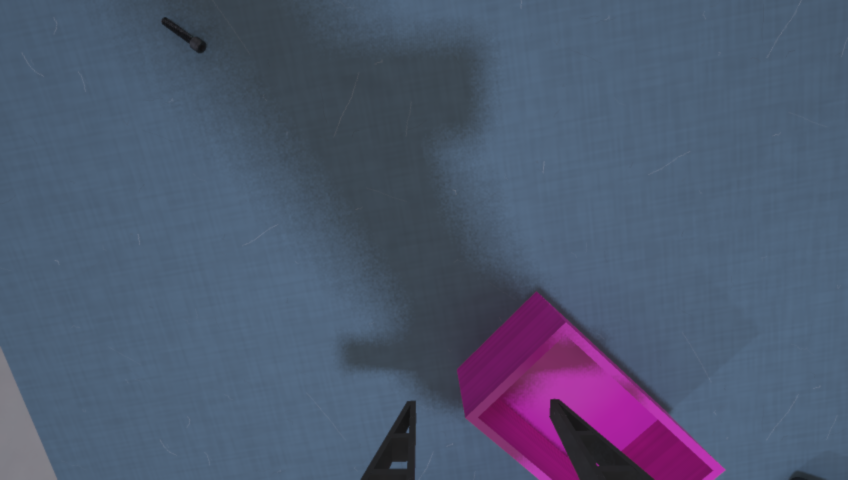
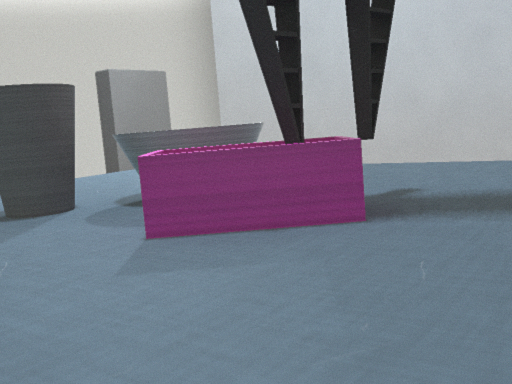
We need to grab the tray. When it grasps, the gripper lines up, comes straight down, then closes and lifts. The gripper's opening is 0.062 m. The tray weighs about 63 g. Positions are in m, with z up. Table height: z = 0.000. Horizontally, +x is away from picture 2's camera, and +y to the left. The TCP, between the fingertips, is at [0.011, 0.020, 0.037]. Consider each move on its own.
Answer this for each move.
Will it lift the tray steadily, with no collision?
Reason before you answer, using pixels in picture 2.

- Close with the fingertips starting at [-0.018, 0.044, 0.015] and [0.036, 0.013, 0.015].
Open fingertips: [299, 189] and [340, 175]
Their height above the table: 0.015 m
Way in: clear.
The fingers overlap it by 0.026 m from their tips.
Width at the pads: 0.010 m
Once gripped, the pads press on it head-on.
Weight: about 63 g
Center of mass: [252, 190], 0.053 m horizontally from the middle of where it's gripped
The pads can hold that.
Answer: Yes

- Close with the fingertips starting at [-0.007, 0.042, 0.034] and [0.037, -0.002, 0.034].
Open fingertips: [298, 153] and [362, 144]
Their height above the table: 0.034 m
Way in: clear.
The fingers overlap it by 0.007 m from their tips.
Width at the pads: 0.012 m
Once gripped, the pads press on it about 20° from head-on.
Weight: about 63 g
Center of mass: [252, 190], 0.058 m horizontally from the middle of where it's gripped
The pads can hold that.
Answer: Yes

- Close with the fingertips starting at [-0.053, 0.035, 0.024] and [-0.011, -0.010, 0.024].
Open fingertips: [321, 177] and [395, 163]
Their height above the table: 0.024 m
Way in: clear.
The fingers overlap it by 0.017 m from their tips.
They meet a corner or a slope.
That's too steep for friction to hold.
Answer: No

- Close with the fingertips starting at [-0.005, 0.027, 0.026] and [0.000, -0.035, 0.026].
Open fingertips: [326, 164] and [433, 155]
Their height above the table: 0.026 m
Way in: clear.
The fingers overlap it by 0.015 m from their tips.
Width at the pads: 0.004 m
Once gripped, the pads press on it head-on.
Weight: about 63 g
Center of mass: [252, 190], 0.053 m horizontally from the middle of where it's gripped
The pads can hold that.
Answer: Yes

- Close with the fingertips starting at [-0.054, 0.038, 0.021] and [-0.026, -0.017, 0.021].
Open fingertips: [316, 185] and [415, 171]
Their height above the table: 0.021 m
Way in: clear.
The fingers overlap it by 0.020 m from their tips.
They meet a corner or a slope.
That's too steep for friction to hold.
Answer: No

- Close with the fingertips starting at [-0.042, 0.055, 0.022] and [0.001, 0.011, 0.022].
Open fingertips: [279, 183] and [353, 169]
Their height above the table: 0.022 m
Way in: a finger hits the tray at [283, 146].
Answer: No

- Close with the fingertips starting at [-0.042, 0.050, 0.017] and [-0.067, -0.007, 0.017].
Open fingertips: [290, 193] and [418, 190]
Their height above the table: 0.017 m
Way in: a finger hits the tray at [287, 144].
Answer: No
